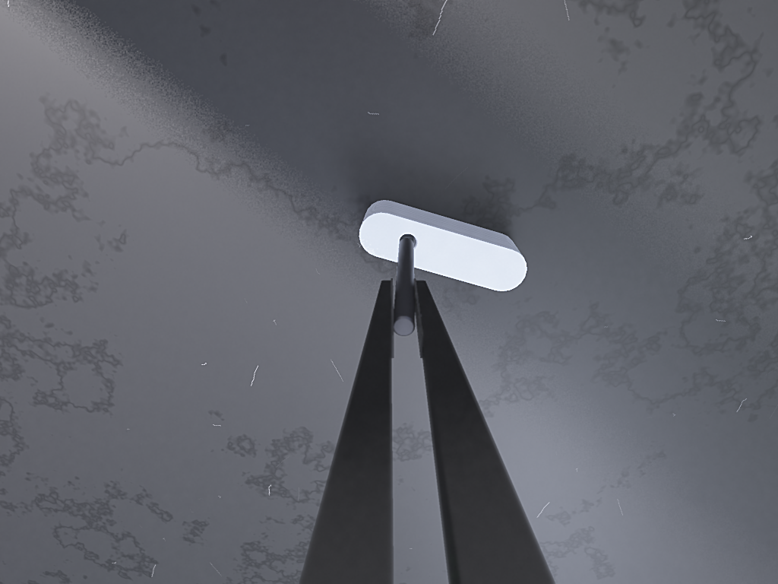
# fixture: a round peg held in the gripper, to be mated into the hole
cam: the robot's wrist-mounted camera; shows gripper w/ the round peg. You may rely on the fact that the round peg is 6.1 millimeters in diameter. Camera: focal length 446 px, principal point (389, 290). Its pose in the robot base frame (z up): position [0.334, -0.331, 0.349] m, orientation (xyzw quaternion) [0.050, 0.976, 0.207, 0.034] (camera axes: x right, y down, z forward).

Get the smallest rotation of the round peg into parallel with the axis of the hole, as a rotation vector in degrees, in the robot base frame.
[0, 0, 0]
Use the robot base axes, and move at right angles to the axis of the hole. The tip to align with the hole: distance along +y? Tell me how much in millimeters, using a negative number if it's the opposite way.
5.5
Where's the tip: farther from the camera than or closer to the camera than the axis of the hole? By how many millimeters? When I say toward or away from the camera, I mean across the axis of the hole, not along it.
5.5 mm closer
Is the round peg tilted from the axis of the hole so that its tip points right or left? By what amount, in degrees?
0°
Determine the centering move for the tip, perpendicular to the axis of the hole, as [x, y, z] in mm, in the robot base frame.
[0.1, 5.5, 0.0]
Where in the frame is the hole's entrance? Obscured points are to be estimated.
(407, 242)
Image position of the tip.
(406, 244)
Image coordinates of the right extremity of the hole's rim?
(416, 242)
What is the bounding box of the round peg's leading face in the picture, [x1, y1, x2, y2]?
[400, 238, 412, 250]
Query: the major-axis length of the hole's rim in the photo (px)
17
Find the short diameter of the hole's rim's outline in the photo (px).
16
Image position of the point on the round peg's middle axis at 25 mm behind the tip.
(405, 266)
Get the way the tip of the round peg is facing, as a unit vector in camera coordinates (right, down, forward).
[0.04, -0.41, 0.91]
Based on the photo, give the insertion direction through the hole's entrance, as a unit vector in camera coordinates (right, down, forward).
[0.04, -0.41, 0.91]
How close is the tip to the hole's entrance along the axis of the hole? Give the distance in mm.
20.1 mm
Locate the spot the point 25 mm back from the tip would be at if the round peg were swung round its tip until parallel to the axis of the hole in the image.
(405, 266)
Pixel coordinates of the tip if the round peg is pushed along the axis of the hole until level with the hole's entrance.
(406, 230)
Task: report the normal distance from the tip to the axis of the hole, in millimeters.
5.5
